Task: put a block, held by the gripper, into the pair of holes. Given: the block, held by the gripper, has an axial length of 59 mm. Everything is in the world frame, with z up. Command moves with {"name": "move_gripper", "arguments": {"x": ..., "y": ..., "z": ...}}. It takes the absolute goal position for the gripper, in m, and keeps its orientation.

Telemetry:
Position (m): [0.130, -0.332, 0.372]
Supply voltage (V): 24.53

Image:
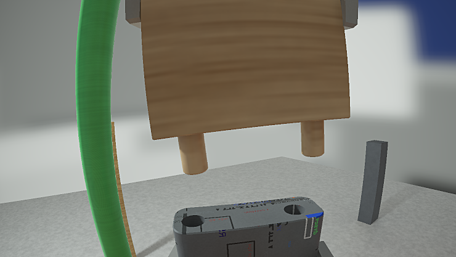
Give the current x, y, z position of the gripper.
[0.130, -0.332, 0.372]
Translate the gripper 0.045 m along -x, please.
{"name": "move_gripper", "arguments": {"x": 0.085, "y": -0.332, "z": 0.372}}
